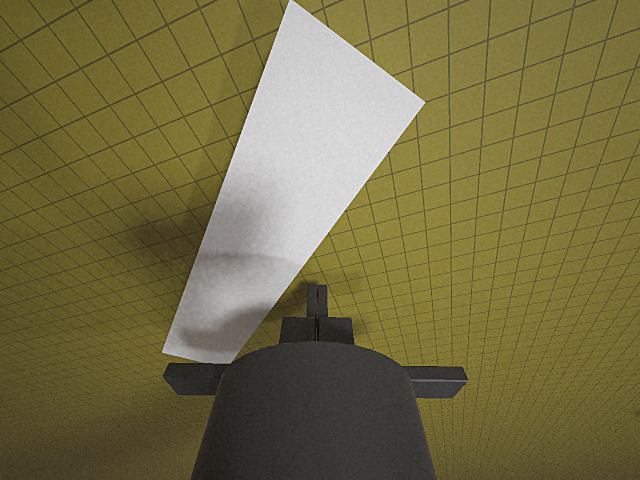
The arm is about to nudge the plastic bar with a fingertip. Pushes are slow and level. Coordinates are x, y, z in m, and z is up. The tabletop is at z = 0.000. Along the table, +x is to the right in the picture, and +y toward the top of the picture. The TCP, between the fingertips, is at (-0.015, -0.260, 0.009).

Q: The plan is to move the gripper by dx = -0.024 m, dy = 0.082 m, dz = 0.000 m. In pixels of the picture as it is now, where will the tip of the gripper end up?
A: (251, 149)

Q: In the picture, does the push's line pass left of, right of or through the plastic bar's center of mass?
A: Right of it

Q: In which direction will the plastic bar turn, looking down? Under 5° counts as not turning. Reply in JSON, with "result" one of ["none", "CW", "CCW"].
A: {"result": "CCW"}
